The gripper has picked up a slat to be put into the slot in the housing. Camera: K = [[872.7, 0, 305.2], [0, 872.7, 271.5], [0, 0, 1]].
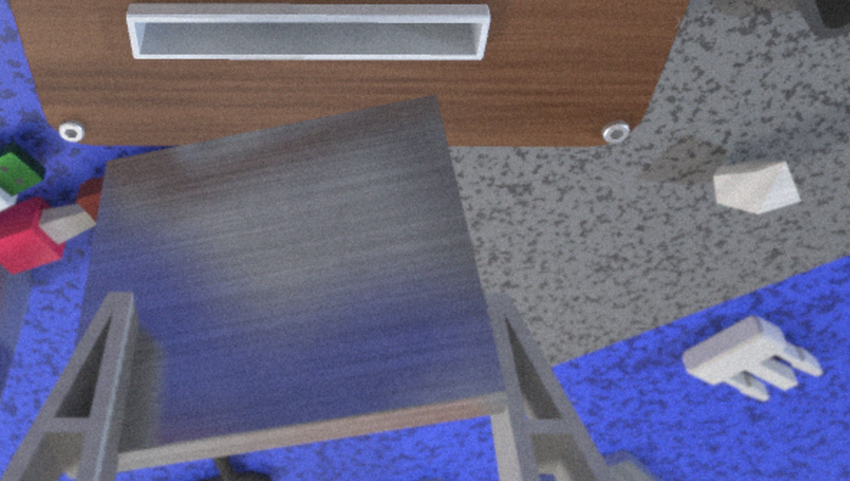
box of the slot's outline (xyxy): [134, 22, 482, 55]
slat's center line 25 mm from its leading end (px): (272, 233)
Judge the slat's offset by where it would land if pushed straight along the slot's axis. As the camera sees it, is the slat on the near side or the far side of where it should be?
the far side
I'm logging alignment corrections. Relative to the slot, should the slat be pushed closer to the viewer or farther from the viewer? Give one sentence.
It should be pushed closer to the viewer.
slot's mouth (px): (308, 38)
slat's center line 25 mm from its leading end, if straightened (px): (266, 239)
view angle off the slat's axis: 39°
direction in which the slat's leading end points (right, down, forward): [-0.04, -0.74, 0.67]
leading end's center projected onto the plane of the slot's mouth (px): (273, 82)
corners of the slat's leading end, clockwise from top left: (107, 160), (436, 93), (438, 115), (116, 179)
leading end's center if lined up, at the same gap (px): (308, 94)
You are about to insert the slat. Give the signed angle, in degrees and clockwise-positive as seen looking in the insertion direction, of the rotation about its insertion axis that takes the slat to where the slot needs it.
+12°
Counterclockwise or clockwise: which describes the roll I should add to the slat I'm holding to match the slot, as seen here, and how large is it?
Clockwise, 12°.
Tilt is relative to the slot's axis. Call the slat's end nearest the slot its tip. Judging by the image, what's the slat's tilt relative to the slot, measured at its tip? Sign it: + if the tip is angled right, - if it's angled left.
-2°
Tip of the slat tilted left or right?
Left
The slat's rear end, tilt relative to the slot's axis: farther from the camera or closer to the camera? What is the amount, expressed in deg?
3° closer
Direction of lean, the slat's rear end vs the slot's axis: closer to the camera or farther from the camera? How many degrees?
3° closer
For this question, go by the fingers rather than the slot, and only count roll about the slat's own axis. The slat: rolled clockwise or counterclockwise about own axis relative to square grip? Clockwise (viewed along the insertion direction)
counterclockwise
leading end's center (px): (270, 138)
